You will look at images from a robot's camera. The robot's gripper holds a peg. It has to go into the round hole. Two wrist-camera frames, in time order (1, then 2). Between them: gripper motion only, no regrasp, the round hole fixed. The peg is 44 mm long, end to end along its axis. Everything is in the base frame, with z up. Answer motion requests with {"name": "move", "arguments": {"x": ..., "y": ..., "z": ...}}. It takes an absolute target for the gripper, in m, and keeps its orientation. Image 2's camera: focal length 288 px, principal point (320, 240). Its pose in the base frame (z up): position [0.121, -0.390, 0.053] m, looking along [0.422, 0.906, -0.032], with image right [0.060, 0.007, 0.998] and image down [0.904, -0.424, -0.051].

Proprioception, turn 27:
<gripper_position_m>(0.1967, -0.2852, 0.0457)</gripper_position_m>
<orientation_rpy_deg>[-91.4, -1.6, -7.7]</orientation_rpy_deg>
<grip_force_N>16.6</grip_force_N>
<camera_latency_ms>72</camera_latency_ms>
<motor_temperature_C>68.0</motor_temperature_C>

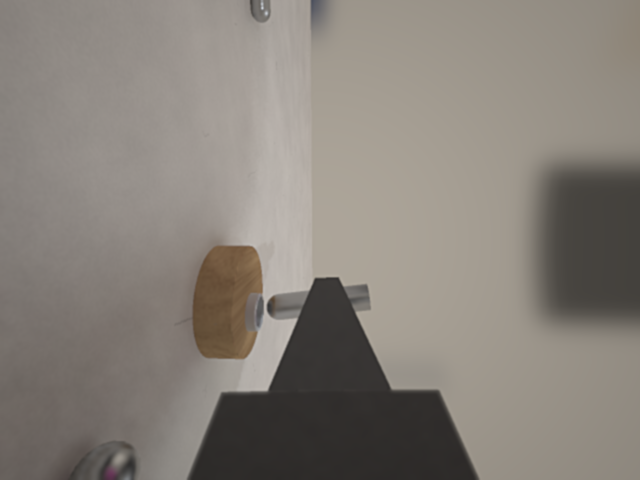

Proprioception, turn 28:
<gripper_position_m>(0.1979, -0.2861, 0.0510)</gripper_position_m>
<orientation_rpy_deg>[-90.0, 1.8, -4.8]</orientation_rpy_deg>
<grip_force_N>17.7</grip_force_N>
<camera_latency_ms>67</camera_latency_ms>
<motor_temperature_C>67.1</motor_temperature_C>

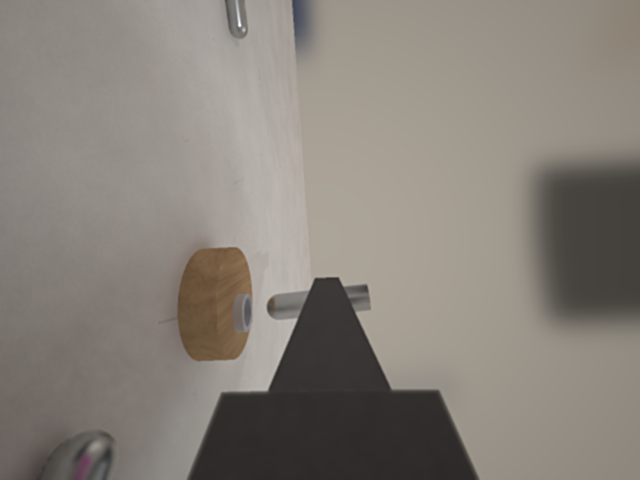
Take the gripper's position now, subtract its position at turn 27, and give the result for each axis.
(0.0012, -0.0009, 0.0053)
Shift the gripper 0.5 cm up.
{"name": "move", "arguments": {"x": 0.1979, "y": -0.2861, "z": 0.0560}}
